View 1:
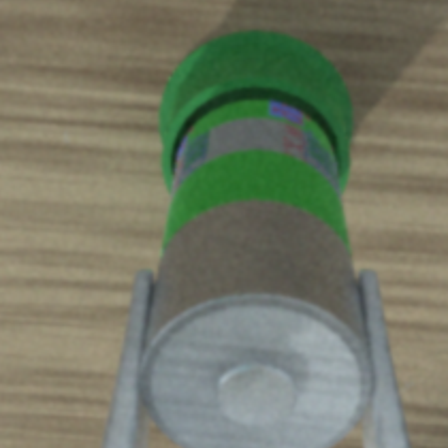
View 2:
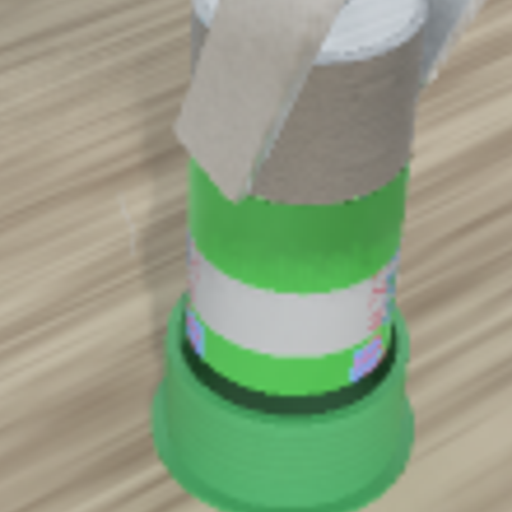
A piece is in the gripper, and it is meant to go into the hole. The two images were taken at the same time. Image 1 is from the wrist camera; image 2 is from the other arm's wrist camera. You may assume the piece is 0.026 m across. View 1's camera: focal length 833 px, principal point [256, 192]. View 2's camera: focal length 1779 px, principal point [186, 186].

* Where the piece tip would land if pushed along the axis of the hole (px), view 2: [287, 336]
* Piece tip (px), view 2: [288, 323]
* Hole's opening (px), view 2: [287, 336]
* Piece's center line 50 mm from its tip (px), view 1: [256, 389]
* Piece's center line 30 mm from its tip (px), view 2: [300, 137]
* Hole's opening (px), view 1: [256, 165]
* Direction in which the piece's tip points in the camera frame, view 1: [0.00, -0.51, 0.86]
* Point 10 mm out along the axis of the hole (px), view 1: [256, 196]
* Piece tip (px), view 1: [256, 171]
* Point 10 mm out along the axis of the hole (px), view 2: [291, 278]
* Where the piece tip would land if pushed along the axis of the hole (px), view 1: [256, 165]
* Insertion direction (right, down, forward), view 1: [0.00, -0.51, 0.86]
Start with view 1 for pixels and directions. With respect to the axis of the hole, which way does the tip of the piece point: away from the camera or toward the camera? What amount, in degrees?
0 degrees
